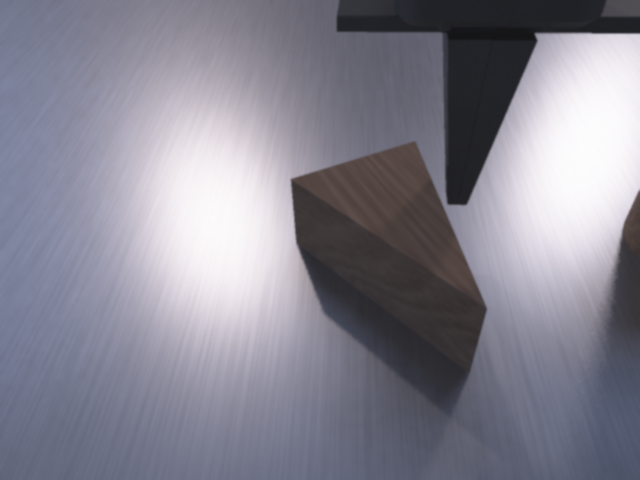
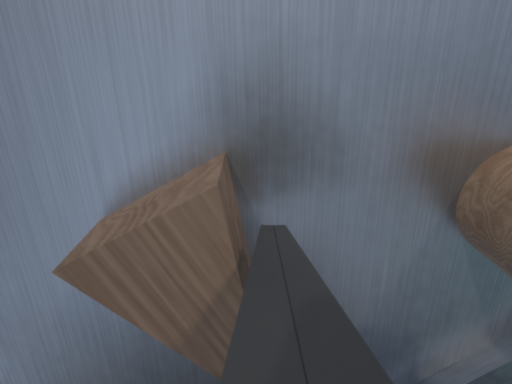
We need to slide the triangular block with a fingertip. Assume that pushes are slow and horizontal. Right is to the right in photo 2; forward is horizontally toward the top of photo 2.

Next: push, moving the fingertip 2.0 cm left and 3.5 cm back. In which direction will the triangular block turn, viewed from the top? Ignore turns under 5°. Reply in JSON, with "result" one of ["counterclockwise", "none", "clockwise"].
{"result": "clockwise"}
